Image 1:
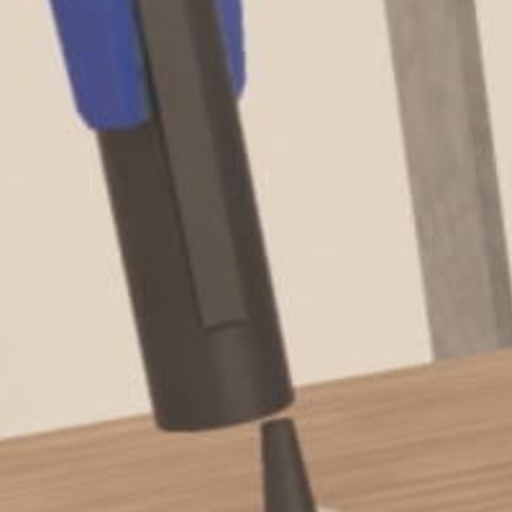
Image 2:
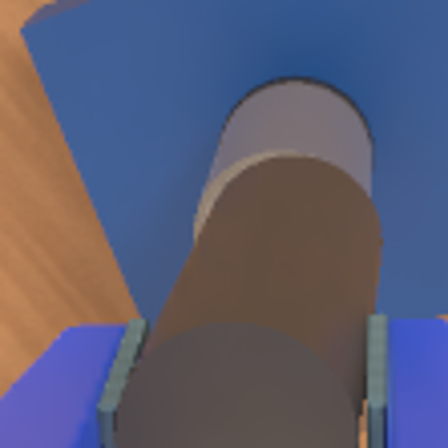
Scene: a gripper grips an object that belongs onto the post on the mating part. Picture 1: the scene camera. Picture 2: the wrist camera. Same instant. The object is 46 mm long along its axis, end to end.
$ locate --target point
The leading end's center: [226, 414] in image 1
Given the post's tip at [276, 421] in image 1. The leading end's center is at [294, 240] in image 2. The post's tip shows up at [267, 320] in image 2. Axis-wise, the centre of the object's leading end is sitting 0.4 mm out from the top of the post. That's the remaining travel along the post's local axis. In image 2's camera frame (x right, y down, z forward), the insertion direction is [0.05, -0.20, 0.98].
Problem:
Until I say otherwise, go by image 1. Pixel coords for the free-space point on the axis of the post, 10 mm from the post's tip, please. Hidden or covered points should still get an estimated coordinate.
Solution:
[260, 312]
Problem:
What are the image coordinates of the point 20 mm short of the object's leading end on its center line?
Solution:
[183, 200]
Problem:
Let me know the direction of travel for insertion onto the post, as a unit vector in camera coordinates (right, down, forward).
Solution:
[0.13, 0.98, 0.17]
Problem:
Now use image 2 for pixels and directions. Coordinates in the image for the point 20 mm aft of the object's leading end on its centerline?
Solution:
[273, 312]
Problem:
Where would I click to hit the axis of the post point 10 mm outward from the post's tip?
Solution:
[260, 363]
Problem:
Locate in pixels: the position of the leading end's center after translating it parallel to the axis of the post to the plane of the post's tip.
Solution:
[294, 239]
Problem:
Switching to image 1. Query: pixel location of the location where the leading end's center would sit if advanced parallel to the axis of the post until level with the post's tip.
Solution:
[226, 419]
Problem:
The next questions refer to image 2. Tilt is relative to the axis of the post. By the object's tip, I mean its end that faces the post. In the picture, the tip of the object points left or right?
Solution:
right
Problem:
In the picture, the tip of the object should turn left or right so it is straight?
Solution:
left
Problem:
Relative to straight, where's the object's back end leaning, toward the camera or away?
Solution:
It's leaning toward the camera.
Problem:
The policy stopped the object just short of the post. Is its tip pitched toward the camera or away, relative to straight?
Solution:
Its tip is pitched away from the camera.
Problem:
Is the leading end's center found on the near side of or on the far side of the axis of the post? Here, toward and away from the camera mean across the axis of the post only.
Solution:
Near side
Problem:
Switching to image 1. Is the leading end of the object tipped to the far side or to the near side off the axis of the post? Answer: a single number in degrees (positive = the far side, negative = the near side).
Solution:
0
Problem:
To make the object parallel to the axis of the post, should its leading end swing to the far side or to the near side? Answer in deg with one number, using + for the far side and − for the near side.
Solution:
0
